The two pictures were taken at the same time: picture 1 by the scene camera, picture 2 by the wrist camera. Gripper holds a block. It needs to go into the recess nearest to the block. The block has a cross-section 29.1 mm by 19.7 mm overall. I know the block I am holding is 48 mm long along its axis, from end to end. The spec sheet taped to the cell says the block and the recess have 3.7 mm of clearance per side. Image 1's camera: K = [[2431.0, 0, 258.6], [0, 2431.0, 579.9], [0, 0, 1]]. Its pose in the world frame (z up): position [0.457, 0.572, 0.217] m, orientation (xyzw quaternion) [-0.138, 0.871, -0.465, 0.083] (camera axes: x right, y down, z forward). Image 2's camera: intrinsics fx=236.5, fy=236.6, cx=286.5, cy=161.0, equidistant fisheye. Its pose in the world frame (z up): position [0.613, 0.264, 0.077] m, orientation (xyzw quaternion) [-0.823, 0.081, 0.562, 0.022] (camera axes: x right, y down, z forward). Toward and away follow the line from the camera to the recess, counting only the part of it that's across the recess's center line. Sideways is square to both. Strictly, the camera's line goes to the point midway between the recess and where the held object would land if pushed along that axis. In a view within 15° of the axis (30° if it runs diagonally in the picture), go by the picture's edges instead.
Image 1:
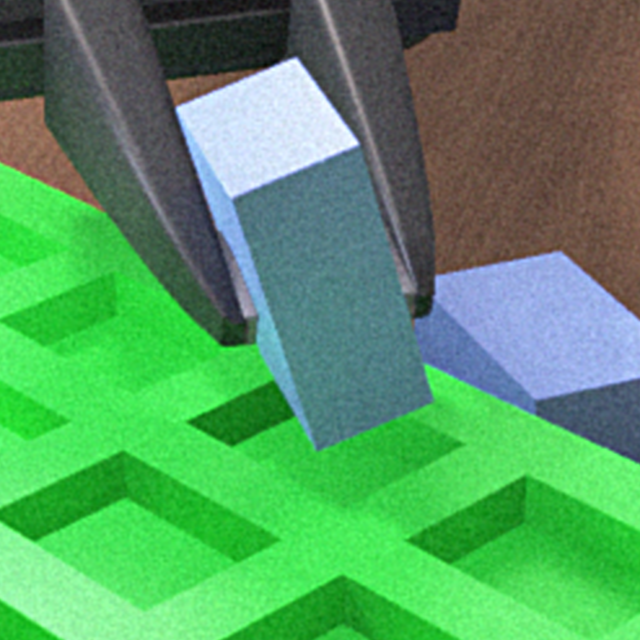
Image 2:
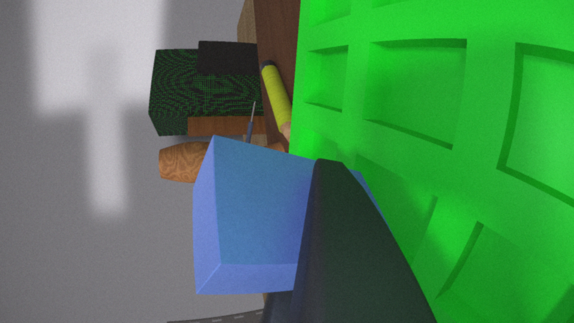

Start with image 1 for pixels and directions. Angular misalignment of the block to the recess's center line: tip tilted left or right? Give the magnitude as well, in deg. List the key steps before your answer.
Tip at (345, 378)
30 mm back along its center line: (296, 224)
If it were straight, that would be at (346, 203)
The difference has a component of 49.7 px left
At about 6.67 px/mm, that's 49.7 / 6.67 = 7.5 mm
Its back end leans asin(7.5 / 30) = 14° that way, so its tip points right
Answer: 14° right
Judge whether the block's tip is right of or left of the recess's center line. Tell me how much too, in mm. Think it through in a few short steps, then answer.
Tip at (345, 378), recess at (323, 433)
Gap along the axis ≈ 8.3 mm
Pushed straight in, it lands at (345, 423)
Its miss has a component of 21.9 px right
Scale that way ≈ 6.3 px/mm
Offset = 21.9 / 6.3 = 3.5 mm
Answer: 3.5 mm right
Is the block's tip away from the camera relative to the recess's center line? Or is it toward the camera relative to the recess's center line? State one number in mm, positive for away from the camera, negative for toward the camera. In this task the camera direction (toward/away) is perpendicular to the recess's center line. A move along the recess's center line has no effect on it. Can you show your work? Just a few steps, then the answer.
Image 1: tip at (345, 378), recess at (323, 433)
Image 2: tip at (358, 226), recess at (381, 210)
Let g be the gap along the axis, d the offset away from image 1's camera, and s the offset to the right in image 1
s ≈ 3.5 mm
In image 1 it looks 8.6 mm out along the axis: 0.86 g + 0.5 d = 8.6
In image 2 it looks 3.3 mm across the axis (down is positive): 0.99 d + 0.13 s = 3.3
Solving: g = 8.3 mm, d = 2.9 mm
Answer: 2.9
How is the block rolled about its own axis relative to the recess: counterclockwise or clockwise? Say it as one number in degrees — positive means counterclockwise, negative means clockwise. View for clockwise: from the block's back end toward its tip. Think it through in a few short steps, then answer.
Across its tip, its midline runs from (288, 402) to (402, 353)
Matched to the recess, that would run from (303, 414) to (387, 342)
So it's rolled about 26° clockwise
Answer: -26
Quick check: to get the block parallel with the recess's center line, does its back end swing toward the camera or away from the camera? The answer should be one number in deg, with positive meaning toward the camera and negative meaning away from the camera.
-9
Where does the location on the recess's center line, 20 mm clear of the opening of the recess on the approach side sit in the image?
(323, 320)
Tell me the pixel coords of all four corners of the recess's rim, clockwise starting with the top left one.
(182, 421), (305, 364), (467, 444), (343, 508)
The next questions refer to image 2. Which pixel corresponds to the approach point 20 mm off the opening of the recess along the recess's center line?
(330, 221)
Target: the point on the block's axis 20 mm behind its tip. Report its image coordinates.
(308, 224)
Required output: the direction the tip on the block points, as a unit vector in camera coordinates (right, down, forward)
[0.84, 0.20, 0.50]
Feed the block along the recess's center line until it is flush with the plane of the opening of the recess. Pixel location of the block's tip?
(377, 221)
